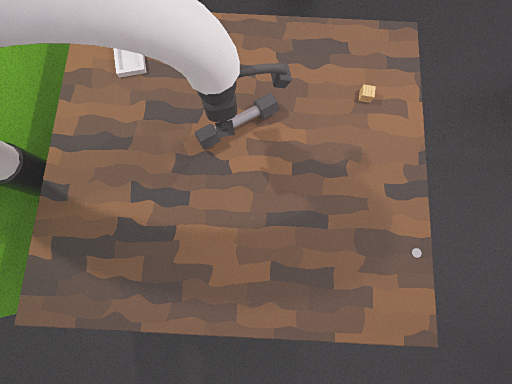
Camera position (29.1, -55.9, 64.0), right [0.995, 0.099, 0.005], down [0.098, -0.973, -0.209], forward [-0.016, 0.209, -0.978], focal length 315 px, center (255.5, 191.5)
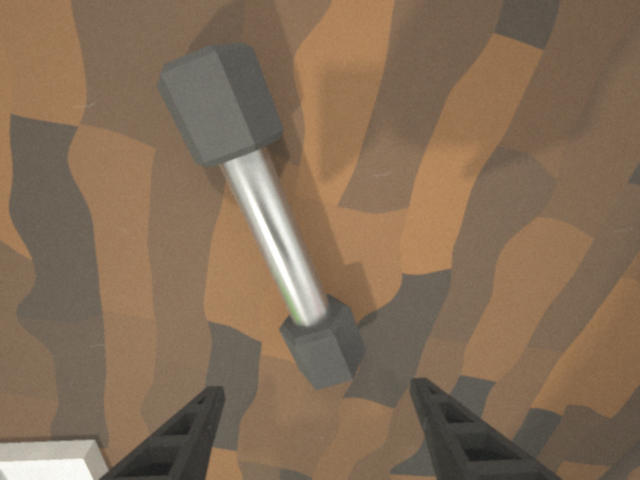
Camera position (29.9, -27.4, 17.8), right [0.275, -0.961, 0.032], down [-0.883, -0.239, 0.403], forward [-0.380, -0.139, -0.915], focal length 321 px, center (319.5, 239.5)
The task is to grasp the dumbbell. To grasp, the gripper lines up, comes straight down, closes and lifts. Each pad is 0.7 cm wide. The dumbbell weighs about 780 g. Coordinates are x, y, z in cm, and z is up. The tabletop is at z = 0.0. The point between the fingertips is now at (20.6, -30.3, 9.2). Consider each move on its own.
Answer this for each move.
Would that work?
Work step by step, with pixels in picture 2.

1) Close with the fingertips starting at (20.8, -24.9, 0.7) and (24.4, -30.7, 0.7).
Open fingertips: (227, 249) and (339, 216)
Their height above the table: 0.7 cm
Way in: clear.
The fingers overlap it by 2.5 cm from their tips.
Width at the pads: 2.4 cm
Once gripped, the pads press on it head-on.
Weight: about 780 g
Center of mass: (280, 242), 0.0 cm horizontally from the middle of where it's gripped
The pads can hold that.
Answer: Yes

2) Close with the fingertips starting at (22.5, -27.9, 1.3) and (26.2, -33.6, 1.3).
Open fingertips: (282, 239) and (402, 205)
Their height above the table: 1.3 cm
Way in: a finger hits the dumbbell at (277, 249).
Answer: No
